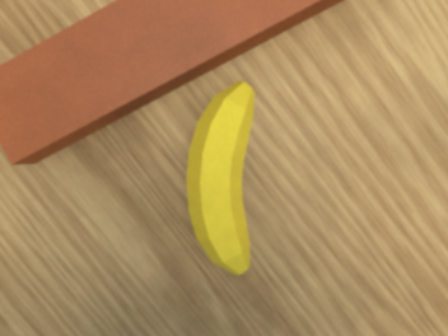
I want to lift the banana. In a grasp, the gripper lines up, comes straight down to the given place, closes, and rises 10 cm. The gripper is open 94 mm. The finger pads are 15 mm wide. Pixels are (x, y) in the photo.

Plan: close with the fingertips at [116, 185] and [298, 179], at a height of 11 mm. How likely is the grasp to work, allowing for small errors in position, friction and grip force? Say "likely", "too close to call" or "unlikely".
too close to call
